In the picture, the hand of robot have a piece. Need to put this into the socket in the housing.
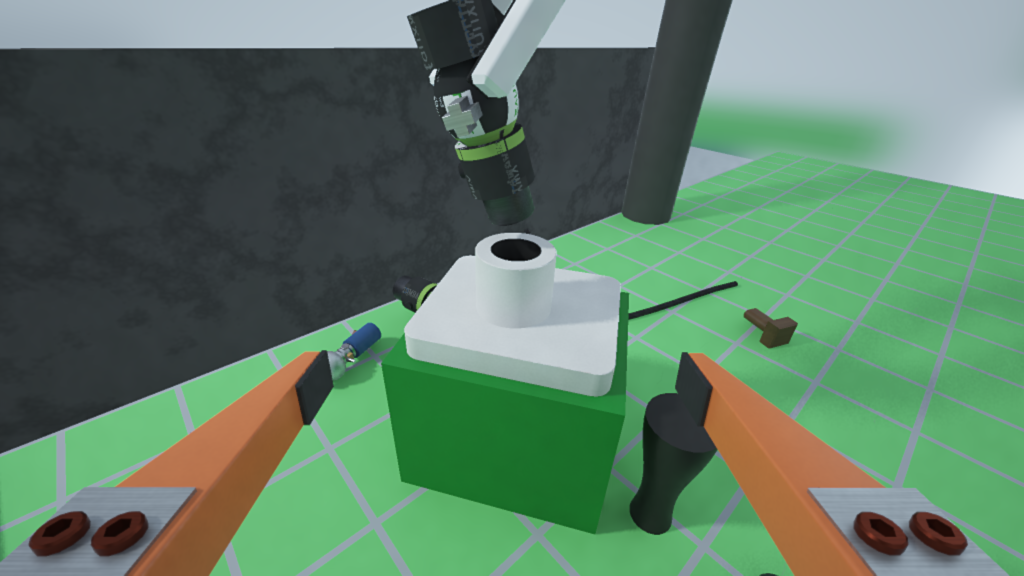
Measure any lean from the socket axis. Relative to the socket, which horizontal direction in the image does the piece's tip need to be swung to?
Left
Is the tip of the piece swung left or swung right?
It's swung right.
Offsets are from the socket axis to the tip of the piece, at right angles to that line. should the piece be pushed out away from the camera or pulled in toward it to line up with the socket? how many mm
pulled in toward the camera, 9.4 mm
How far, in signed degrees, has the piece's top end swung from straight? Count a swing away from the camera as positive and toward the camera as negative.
-3°
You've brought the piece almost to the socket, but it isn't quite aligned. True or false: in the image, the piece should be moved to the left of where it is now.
False
